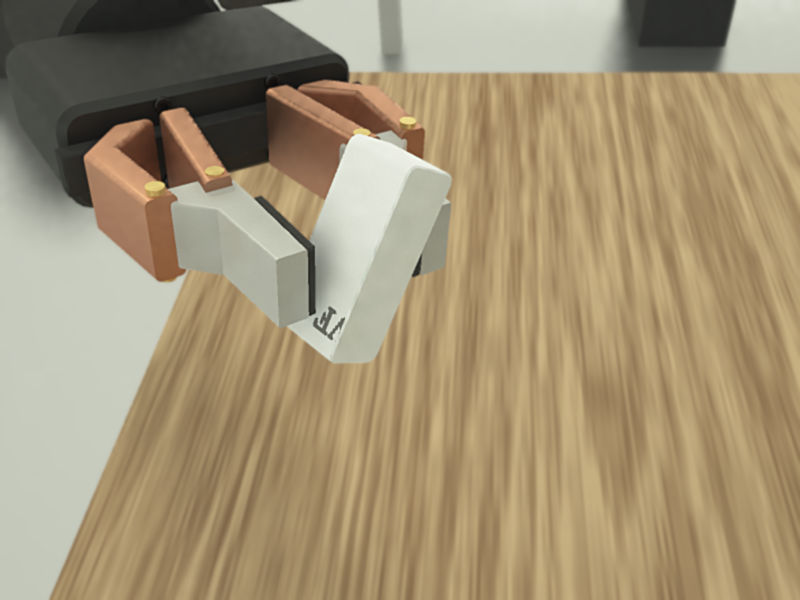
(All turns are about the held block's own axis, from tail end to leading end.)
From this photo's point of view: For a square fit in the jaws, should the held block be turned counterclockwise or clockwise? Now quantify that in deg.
28° counterclockwise
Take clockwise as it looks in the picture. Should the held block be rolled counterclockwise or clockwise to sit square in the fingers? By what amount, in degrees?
28° counterclockwise
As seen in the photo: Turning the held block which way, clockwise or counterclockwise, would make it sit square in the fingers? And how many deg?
28° counterclockwise
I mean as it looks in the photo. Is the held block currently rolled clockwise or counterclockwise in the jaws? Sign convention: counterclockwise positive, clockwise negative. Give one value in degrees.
-28
